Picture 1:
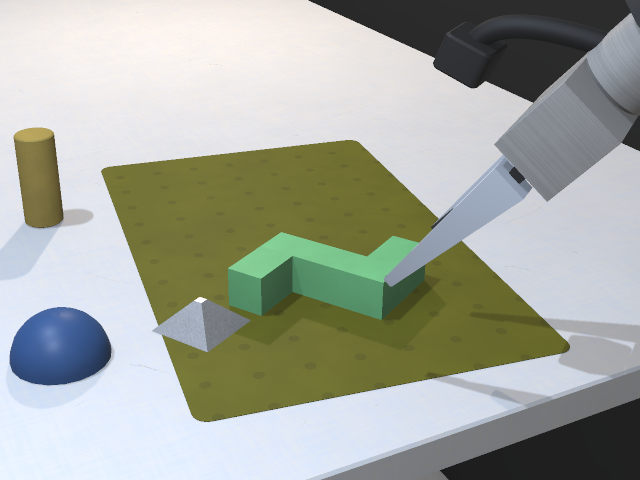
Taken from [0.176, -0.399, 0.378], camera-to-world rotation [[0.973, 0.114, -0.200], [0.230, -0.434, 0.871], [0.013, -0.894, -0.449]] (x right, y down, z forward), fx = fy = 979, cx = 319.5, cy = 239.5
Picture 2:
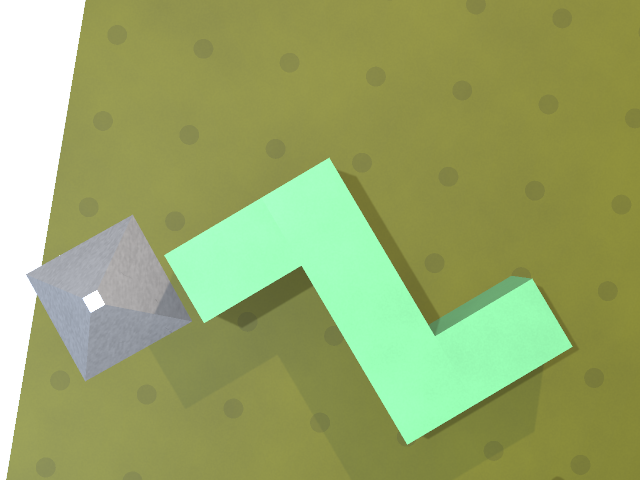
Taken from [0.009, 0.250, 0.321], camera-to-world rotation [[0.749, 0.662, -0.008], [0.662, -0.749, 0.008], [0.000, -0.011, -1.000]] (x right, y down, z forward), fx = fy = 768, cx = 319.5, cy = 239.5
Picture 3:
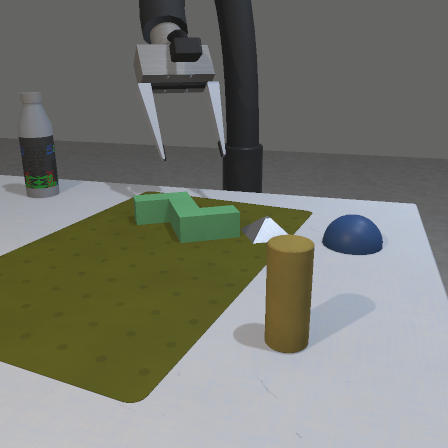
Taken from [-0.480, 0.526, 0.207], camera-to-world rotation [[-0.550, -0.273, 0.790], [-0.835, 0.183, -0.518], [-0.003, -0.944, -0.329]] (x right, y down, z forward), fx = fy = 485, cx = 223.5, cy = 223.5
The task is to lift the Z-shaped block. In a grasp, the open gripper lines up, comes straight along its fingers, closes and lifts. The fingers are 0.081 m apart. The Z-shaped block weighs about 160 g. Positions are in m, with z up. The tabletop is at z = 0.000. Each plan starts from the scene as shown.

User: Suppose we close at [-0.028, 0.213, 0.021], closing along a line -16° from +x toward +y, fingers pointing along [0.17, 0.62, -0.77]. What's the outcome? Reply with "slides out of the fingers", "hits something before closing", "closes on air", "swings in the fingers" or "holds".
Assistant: holds

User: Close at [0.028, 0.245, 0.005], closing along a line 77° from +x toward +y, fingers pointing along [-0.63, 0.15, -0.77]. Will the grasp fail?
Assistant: No

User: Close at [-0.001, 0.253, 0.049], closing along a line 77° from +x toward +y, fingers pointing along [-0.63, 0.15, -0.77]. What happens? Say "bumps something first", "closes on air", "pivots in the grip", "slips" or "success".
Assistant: closes on air

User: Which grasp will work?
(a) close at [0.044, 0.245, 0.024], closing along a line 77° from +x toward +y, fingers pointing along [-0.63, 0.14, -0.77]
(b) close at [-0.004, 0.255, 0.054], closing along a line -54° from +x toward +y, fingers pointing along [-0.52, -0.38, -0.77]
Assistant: (a)

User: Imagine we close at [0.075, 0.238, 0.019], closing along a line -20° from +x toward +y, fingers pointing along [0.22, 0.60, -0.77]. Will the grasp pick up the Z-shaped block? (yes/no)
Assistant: no
